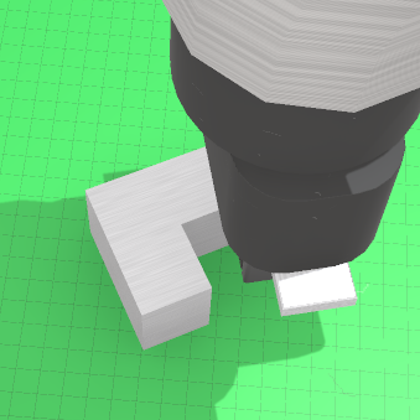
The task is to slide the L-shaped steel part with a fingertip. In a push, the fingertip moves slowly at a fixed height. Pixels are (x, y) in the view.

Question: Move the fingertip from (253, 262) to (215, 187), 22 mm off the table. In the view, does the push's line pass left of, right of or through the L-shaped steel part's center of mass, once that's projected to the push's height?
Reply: Right of it

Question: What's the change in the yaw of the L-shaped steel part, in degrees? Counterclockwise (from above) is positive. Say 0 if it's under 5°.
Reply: 28
